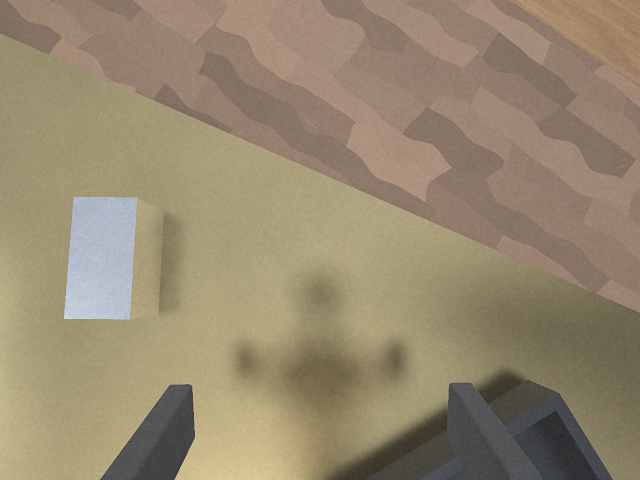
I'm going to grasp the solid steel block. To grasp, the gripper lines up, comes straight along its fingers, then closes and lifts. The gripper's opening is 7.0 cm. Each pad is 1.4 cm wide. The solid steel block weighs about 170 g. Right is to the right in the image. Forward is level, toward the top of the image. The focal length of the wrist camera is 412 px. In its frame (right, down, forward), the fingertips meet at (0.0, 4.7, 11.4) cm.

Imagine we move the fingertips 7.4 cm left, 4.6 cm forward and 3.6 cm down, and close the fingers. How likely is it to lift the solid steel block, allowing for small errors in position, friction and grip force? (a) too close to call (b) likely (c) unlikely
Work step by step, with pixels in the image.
Open fingertips: (31, 256) and (217, 255)
Their height above the table: 0.7 cm
Way in: clear.
The fingers overlap it by 1.9 cm from their tips.
Width at the pads: 2.1 cm
Once gripped, the pads press on it head-on.
Weight: about 170 g
Center of mass: (118, 259)
The pads can hold that.
Answer: b

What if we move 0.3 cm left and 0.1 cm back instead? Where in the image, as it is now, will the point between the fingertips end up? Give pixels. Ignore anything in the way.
(310, 413)

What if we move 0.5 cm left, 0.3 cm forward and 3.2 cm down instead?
(305, 376)
